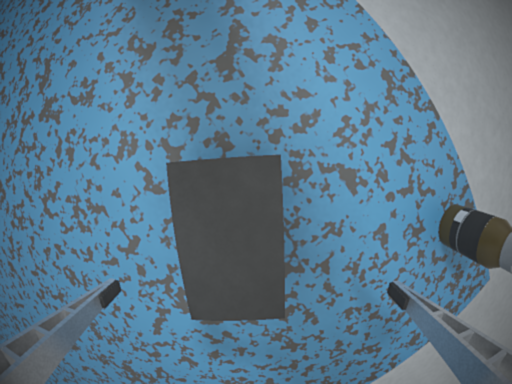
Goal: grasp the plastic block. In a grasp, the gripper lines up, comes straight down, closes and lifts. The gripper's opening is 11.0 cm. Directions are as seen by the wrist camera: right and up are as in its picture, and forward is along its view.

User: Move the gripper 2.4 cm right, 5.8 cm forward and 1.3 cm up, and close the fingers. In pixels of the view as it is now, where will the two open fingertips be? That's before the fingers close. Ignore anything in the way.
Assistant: (203, 233) and (375, 232)

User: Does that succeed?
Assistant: No.
